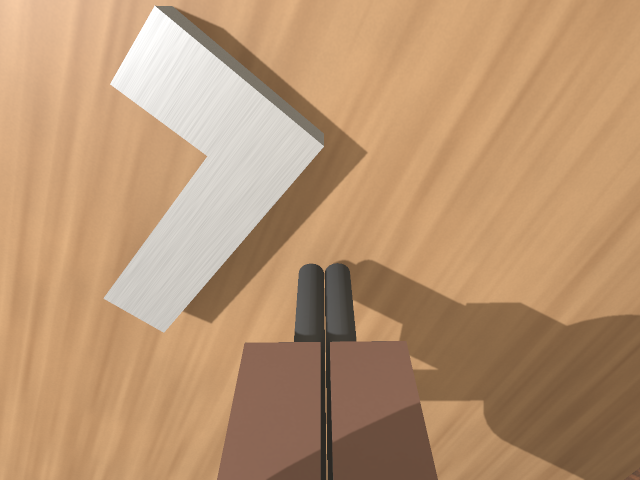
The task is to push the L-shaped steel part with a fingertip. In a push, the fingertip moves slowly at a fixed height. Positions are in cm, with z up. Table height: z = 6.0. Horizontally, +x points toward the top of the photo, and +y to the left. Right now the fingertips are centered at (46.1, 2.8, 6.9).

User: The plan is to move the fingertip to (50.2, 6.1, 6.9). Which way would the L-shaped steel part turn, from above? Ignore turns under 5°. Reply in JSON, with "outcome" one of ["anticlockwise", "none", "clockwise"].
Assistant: {"outcome": "anticlockwise"}

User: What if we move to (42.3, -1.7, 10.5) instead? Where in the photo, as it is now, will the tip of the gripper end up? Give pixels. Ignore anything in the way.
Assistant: (474, 450)
